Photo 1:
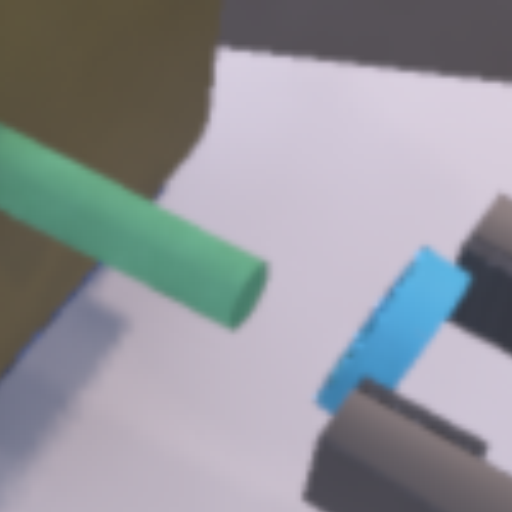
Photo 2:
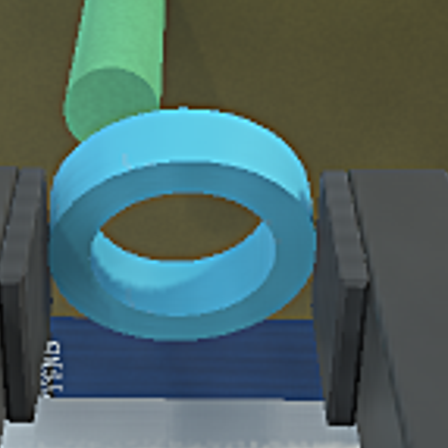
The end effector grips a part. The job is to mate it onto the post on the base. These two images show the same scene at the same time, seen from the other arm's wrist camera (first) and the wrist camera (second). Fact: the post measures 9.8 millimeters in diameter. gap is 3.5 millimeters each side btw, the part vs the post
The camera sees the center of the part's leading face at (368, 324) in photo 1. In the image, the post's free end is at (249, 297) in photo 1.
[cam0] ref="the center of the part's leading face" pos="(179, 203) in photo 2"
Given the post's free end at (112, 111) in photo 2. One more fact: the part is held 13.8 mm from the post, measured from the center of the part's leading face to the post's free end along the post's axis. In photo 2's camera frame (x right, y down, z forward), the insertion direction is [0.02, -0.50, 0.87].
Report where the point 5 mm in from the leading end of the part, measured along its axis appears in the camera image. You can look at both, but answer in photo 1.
(400, 346)
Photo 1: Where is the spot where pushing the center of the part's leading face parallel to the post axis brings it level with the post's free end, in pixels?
(276, 276)
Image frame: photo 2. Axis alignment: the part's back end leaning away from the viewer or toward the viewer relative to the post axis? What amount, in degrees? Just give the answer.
17 degrees away
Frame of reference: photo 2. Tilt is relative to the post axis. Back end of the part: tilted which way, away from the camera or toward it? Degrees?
Away from the camera, 17°
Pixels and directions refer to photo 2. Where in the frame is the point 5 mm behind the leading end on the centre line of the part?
(181, 242)
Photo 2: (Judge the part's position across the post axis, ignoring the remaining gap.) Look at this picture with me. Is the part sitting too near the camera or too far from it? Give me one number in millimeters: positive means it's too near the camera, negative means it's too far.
-3 mm
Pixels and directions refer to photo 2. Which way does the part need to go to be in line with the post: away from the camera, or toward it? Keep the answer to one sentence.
It needs to go toward the camera.
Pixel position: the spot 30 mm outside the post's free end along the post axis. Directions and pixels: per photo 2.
(92, 266)
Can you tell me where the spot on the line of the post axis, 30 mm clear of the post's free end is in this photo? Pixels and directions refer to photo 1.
(457, 405)
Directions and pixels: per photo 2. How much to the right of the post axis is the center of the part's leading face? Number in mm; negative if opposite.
7
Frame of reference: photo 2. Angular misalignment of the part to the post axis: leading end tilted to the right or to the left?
Left
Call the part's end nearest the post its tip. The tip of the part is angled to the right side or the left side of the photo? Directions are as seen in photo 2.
It is angled to the left side.
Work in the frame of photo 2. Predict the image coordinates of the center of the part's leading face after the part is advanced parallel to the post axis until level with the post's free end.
(180, 138)
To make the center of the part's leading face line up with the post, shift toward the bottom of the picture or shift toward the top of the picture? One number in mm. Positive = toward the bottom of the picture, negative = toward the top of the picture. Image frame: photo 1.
4
